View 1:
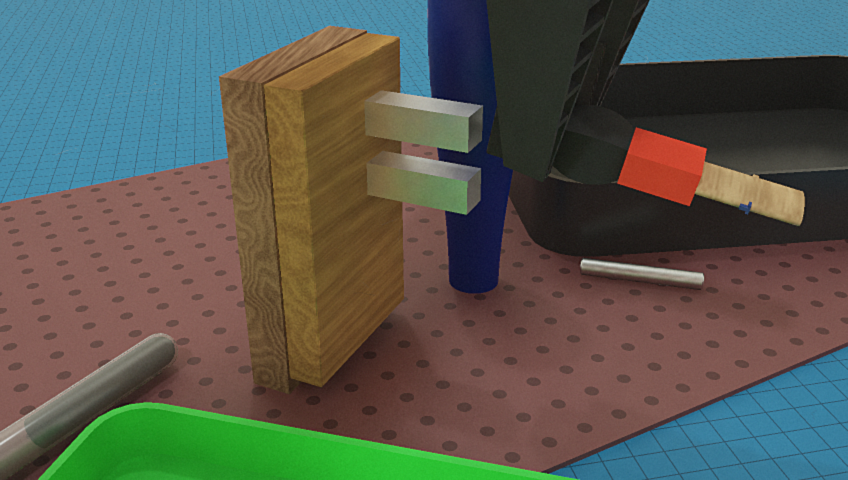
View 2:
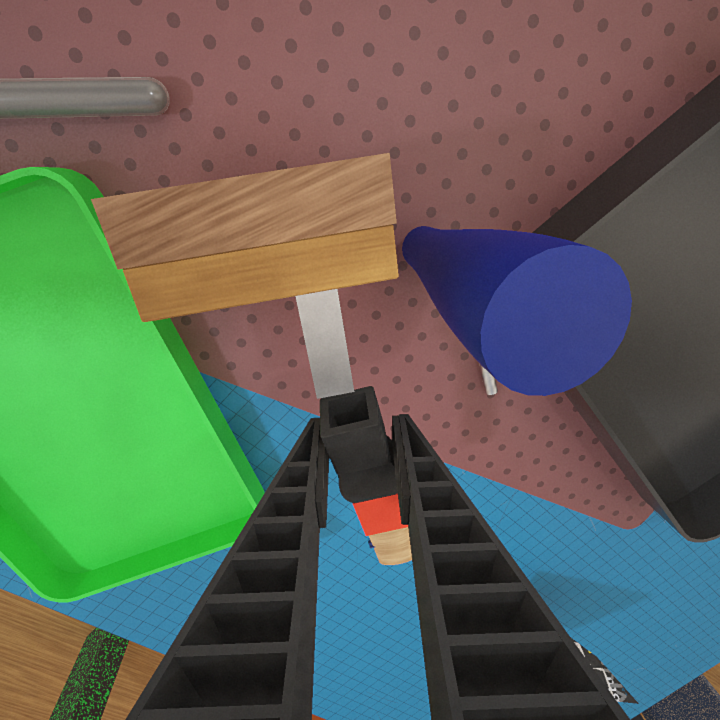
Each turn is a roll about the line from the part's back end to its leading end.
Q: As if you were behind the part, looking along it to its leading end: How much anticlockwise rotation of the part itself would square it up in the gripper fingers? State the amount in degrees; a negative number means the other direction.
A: 3.7
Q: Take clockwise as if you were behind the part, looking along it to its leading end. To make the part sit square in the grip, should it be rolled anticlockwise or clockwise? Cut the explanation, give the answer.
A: anticlockwise
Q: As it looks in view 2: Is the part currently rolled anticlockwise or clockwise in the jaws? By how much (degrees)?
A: 3.7° anticlockwise
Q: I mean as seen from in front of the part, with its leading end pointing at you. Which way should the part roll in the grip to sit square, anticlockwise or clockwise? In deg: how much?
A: 3.7° clockwise
